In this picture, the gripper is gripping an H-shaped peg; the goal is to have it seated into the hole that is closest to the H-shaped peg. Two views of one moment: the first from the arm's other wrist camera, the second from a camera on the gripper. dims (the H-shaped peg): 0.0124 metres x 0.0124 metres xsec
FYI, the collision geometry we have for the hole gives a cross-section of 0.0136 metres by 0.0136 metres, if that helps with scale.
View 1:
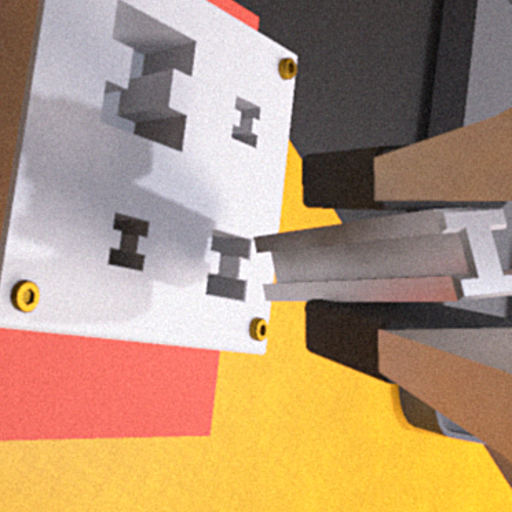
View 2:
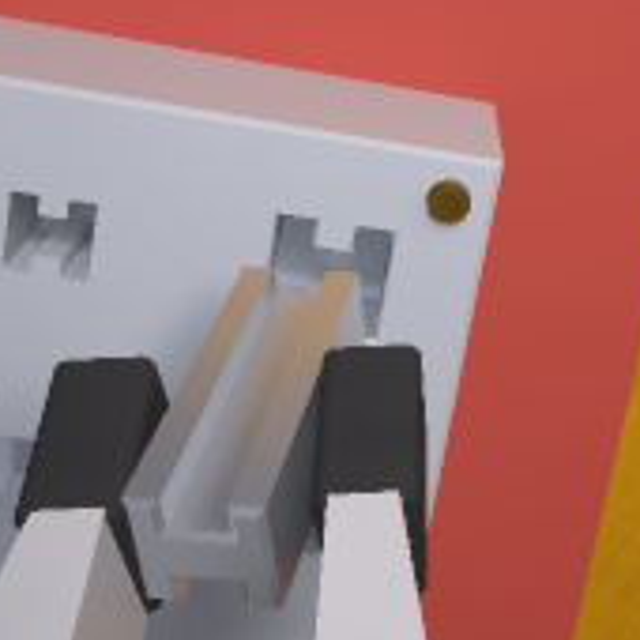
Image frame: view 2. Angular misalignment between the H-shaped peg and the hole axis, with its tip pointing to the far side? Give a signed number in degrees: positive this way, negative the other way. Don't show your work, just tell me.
-18.4
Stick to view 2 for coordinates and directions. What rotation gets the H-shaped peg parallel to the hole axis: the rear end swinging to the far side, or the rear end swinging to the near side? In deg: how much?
Near side, 18.4°
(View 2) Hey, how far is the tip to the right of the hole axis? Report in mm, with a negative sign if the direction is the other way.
-1.1
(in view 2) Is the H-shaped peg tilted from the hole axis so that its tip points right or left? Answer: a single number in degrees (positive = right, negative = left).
6.4
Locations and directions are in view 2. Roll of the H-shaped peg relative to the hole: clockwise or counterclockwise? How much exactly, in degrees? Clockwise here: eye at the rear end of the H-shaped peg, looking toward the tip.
Counterclockwise, 12.2°
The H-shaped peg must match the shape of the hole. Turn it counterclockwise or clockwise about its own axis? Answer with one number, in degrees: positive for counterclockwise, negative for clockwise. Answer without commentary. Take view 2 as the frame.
-12.2
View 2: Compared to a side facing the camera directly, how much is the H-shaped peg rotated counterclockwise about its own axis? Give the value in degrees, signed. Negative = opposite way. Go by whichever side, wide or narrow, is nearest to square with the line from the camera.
24.0
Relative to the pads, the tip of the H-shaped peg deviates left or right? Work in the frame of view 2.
Right
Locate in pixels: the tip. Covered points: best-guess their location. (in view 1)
(282, 266)
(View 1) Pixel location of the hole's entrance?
(229, 265)
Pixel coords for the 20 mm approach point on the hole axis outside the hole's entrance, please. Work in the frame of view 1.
(338, 278)
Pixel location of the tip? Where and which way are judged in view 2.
(308, 311)
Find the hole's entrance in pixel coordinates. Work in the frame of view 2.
(326, 279)
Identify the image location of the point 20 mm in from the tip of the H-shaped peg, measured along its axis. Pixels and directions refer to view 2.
(249, 449)
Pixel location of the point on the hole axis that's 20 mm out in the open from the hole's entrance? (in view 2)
(308, 356)
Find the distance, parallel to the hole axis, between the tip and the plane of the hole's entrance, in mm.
10.3 mm
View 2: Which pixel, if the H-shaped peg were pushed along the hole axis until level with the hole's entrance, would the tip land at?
(318, 275)
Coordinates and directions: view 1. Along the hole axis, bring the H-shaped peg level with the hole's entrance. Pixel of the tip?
(231, 261)
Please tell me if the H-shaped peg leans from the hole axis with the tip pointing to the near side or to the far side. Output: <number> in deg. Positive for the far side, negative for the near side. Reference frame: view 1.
17.4
